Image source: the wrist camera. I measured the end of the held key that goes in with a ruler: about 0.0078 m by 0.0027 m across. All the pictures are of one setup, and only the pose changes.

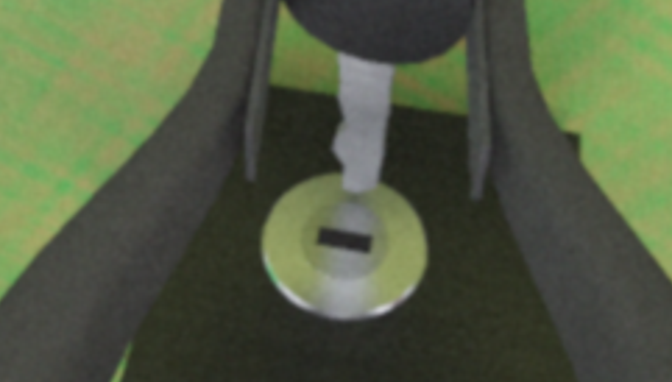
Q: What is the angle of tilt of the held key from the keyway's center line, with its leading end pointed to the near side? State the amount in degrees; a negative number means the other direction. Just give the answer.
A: -1.5
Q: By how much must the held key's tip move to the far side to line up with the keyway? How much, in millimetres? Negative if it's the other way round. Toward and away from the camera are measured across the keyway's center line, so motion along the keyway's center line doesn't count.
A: -9.0
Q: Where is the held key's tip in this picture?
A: x=353, y=184
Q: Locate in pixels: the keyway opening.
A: x=344, y=240
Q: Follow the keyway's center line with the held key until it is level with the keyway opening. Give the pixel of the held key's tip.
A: x=352, y=192

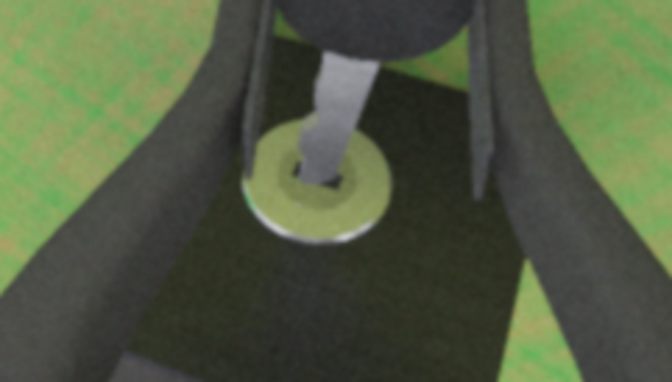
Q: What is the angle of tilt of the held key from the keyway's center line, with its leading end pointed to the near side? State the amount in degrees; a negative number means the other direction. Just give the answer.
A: -2.2
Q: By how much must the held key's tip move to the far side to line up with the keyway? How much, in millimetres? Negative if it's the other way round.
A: 7.4
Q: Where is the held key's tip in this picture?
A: x=307, y=176
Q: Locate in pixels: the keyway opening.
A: x=317, y=176
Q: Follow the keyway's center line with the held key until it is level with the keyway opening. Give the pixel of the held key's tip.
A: x=304, y=211

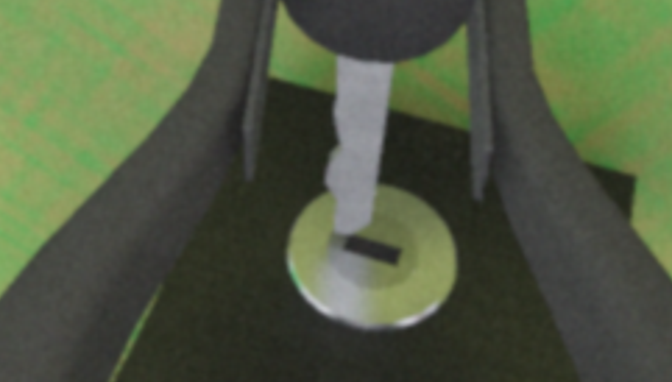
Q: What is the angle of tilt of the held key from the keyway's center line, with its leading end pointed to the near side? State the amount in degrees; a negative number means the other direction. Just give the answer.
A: 9.1
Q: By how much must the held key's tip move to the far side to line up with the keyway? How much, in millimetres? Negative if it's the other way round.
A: -2.2
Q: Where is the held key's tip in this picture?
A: x=343, y=227
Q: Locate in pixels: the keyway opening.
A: x=372, y=249
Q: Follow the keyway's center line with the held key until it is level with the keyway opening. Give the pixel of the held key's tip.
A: x=342, y=233
